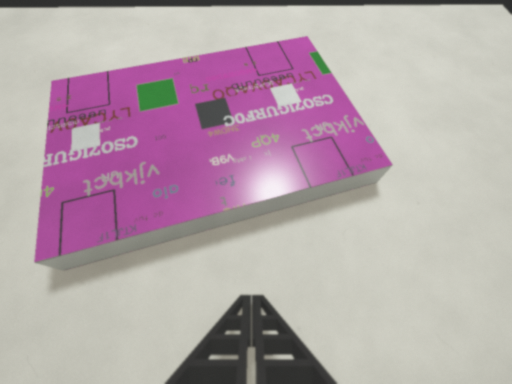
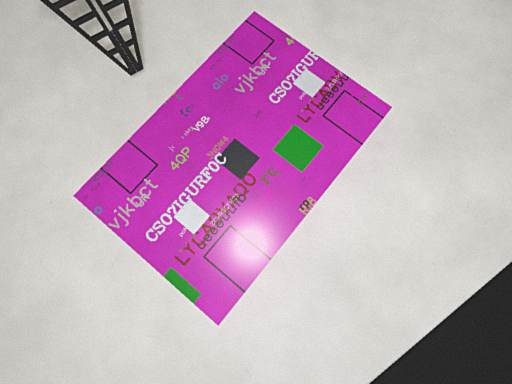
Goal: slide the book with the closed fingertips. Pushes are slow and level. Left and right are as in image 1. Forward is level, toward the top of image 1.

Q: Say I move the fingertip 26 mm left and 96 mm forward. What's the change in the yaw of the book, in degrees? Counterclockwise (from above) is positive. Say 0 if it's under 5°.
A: 0
